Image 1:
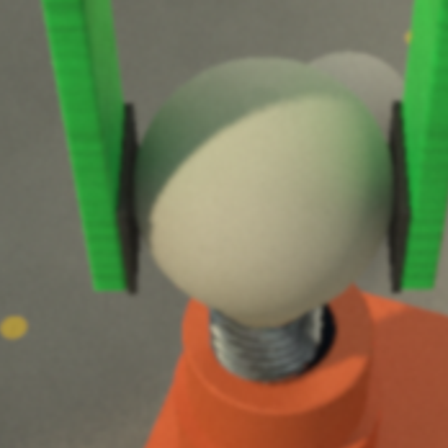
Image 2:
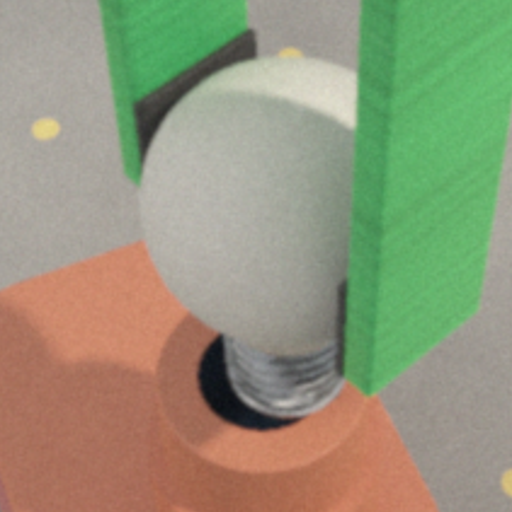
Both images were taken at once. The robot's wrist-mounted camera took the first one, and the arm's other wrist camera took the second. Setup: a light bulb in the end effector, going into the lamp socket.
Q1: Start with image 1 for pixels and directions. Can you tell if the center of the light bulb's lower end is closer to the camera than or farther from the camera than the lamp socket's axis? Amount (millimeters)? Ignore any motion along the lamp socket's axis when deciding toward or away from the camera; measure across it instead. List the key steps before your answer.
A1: Image 1: bottom at (264, 338), lamp socket at (278, 327)
Image 2: bottom at (288, 367), lamp socket at (262, 373)
Let g be the gap along the axis, d the offset away from image 1's camera, and s the offset to the right in image 1
s ≈ -1.8 mm
In image 1 it looks -1.4 mm out along the axis: 0.53 g + 0.85 d + 0.01 s = -1.4
In image 2 it looks 0.6 mm out along the axis: 0.52 g - 0.54 d + 0.67 s = 0.6
Solving: g = 1.1 mm, d = -2.3 mm
Answer: closer, 2.3 mm
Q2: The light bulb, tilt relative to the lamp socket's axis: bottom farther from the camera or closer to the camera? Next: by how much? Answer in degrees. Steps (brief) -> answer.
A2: Bottom at (264, 338)
30 mm back along its center line: (263, 193)
If it were straight, that would be at (263, 193)
The difference has a component of 0.0 px closer to the camera
At about 7.2 px/mm, that's 0.0 / 7.2 = 0.0 mm
Its top leans asin(0.0 / 30) = 0° that way
Answer: 0°
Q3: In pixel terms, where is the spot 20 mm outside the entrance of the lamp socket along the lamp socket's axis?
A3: (279, 236)
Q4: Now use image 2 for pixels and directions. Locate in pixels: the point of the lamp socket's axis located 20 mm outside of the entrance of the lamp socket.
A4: (258, 274)
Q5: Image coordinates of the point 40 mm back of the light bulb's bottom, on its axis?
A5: (284, 143)
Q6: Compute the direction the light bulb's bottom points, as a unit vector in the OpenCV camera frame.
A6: [0.02, 0.60, 0.80]
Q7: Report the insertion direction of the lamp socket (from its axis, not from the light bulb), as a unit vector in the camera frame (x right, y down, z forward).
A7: [0.02, 0.60, 0.80]
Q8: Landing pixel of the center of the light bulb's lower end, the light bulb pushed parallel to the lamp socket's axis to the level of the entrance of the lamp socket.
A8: (288, 372)
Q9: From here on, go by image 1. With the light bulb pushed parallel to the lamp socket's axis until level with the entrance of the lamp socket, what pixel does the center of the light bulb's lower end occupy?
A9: (264, 343)
